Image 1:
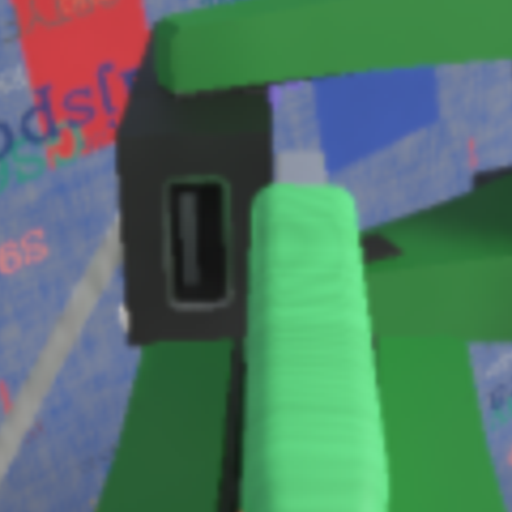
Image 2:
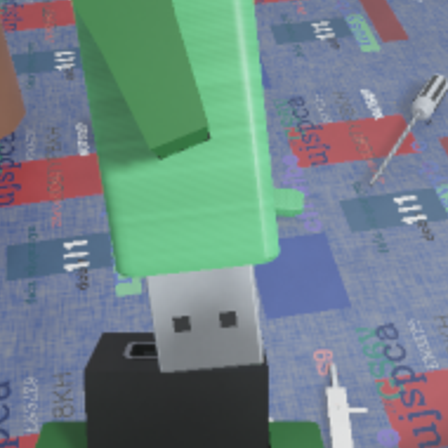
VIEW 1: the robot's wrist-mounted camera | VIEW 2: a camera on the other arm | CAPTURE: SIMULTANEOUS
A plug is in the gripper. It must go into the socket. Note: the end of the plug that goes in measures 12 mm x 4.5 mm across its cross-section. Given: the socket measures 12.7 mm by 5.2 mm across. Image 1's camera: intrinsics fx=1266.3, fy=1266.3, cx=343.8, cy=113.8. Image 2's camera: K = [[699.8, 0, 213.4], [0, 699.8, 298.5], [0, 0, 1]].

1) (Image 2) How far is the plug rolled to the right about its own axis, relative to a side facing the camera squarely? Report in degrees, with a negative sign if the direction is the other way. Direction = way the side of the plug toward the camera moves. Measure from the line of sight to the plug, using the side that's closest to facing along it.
-7

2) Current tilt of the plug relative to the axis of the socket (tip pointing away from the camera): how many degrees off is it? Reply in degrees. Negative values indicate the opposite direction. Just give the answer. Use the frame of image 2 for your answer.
-1

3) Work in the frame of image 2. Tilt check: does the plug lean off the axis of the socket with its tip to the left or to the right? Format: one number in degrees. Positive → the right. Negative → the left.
7

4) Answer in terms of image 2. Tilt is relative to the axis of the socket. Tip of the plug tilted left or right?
Right

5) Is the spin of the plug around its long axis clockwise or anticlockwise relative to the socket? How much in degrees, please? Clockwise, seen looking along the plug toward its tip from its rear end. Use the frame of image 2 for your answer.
4 degrees clockwise

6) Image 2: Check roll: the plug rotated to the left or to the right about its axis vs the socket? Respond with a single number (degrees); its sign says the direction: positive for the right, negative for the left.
-4

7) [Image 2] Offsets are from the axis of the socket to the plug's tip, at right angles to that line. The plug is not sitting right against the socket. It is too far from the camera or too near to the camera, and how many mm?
Too near to the camera, by 9.8 mm.
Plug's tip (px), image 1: (296, 206)
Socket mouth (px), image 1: (198, 243)
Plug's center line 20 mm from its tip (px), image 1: (301, 326)
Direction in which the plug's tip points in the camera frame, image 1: [-0.05, -0.42, 0.90]
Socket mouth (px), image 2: (179, 350)
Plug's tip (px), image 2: (212, 362)
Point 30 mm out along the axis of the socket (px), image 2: (176, 114)
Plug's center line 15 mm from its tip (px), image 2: (196, 237)
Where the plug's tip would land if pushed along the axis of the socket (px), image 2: (212, 377)
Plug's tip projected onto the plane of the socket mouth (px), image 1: (296, 198)

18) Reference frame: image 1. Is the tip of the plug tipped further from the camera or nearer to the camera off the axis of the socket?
Nearer
